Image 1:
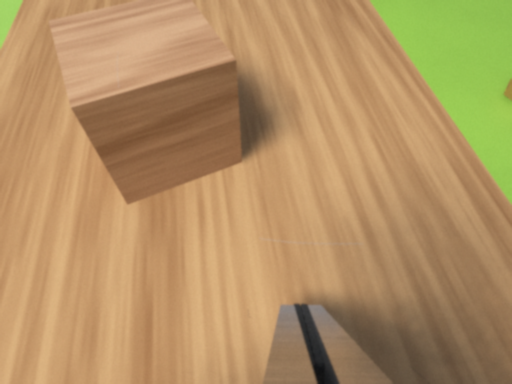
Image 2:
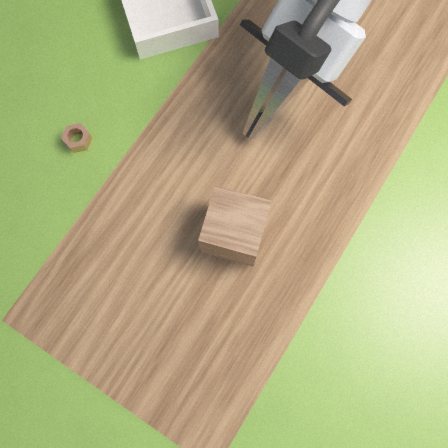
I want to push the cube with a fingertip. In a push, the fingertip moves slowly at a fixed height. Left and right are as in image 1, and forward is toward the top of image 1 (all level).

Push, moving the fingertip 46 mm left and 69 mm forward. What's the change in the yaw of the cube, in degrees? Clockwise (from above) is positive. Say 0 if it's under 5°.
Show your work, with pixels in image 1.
The push goes from [299, 315] to [181, 148].
In image 1, it goes mostly up.
The center of mass is at [155, 98]. Projected to the push's height, it's at [162, 122].
The push's line passes through the center of mass.
Pushing up, through the center of mass, slides it with almost no turn.
Answer: 0

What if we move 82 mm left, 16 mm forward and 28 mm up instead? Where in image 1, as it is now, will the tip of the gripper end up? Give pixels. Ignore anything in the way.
[6, 228]

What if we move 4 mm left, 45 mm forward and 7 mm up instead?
[282, 184]

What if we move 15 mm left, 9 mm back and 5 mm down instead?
[253, 350]

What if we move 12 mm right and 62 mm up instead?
[415, 211]
